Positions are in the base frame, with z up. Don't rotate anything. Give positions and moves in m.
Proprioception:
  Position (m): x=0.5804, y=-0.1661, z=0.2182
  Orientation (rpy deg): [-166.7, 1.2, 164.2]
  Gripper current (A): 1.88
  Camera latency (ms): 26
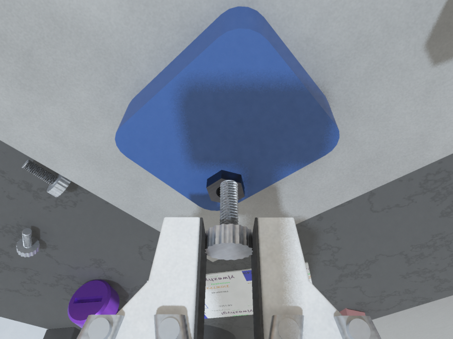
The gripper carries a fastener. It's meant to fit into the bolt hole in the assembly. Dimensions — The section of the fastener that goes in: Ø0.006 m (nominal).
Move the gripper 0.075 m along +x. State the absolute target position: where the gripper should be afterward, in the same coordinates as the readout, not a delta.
x=0.6554, y=-0.1661, z=0.2182
